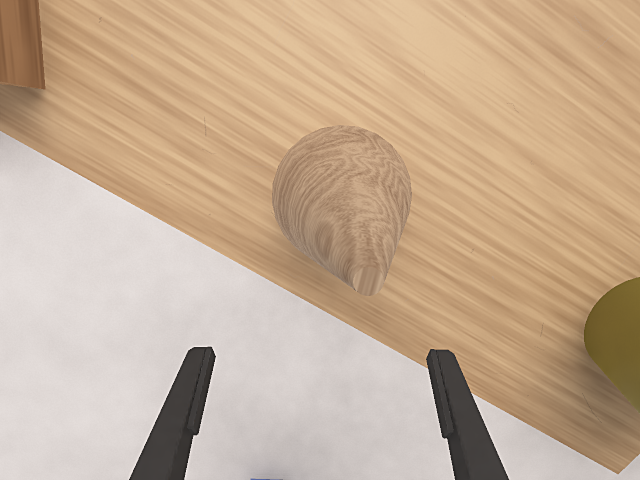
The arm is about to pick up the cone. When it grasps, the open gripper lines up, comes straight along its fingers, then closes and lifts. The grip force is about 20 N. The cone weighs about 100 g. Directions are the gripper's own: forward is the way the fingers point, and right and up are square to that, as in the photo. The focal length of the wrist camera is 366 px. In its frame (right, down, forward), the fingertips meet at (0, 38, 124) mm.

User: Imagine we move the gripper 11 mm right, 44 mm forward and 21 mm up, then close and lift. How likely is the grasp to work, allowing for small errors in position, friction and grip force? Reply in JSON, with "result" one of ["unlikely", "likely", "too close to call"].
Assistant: {"result": "likely"}

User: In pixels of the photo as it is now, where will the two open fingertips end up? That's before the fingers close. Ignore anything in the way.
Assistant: (255, 218) and (445, 219)

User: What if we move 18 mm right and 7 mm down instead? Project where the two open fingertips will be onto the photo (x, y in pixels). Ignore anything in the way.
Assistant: (268, 361) and (473, 363)

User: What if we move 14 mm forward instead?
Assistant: (222, 314) and (419, 316)

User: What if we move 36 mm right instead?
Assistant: (320, 352) and (533, 354)
